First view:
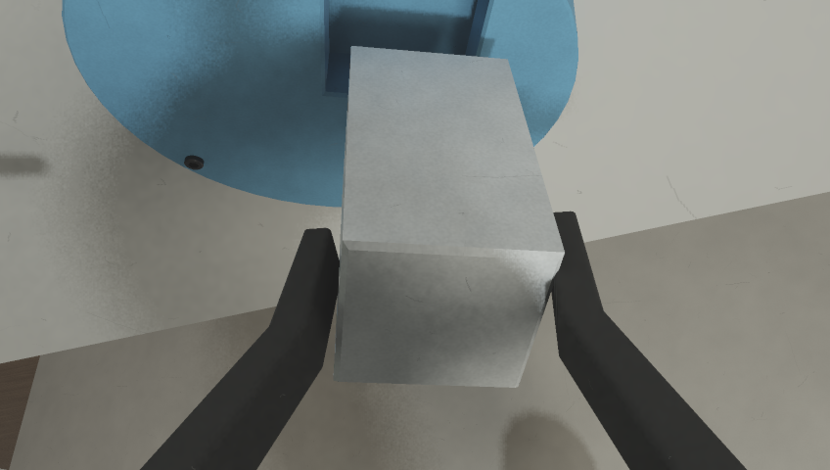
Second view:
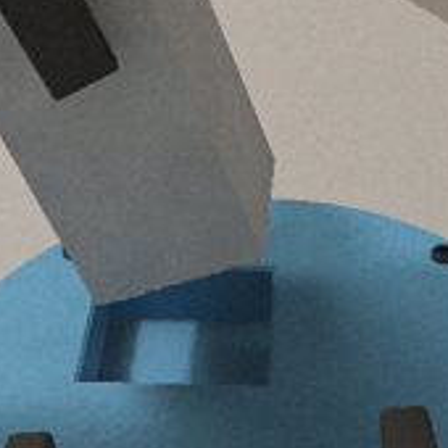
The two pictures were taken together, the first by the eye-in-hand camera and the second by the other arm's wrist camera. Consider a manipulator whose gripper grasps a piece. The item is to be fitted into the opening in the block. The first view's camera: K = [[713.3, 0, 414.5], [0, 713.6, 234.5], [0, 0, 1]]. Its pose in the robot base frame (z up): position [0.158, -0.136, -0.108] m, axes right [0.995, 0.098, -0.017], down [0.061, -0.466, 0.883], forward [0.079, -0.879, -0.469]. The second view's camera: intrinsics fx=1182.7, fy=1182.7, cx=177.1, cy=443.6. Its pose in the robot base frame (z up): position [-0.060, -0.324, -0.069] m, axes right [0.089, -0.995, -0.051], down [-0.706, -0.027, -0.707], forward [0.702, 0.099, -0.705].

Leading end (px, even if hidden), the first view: (420, 117)
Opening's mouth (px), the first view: (400, 51)
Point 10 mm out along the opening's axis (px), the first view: (399, 78)
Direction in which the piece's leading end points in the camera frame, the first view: [-0.05, -0.66, 0.75]
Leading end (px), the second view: (190, 234)
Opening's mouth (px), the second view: (180, 320)
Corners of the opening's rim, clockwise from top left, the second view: (103, 265), (273, 267), (266, 382), (78, 378)
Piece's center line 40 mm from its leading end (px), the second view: (118, 87)
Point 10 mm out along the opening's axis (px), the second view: (177, 288)
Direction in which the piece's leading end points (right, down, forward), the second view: [0.39, 0.69, 0.61]
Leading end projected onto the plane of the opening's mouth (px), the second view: (194, 304)
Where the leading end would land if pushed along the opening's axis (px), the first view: (421, 59)
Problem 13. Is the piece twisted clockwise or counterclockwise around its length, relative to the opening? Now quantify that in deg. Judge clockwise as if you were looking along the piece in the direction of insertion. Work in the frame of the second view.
Clockwise, 1°
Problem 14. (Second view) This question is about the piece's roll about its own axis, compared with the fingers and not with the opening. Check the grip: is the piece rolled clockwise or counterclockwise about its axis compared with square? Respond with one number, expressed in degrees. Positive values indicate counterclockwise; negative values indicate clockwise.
-15
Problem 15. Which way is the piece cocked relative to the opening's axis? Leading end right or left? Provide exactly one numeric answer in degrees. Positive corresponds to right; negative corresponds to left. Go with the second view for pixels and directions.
+20
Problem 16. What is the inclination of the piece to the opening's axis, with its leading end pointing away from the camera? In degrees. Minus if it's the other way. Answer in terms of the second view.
-4
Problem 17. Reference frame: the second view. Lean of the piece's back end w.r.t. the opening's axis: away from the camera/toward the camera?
Away
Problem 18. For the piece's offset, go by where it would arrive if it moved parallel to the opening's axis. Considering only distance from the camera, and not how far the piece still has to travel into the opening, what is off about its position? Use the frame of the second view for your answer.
It is too far from the camera
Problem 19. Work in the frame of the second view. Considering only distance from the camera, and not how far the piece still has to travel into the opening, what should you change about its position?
Move it closer to the camera
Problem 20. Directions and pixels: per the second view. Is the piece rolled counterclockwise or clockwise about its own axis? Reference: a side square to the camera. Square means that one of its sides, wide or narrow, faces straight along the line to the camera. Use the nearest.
Clockwise
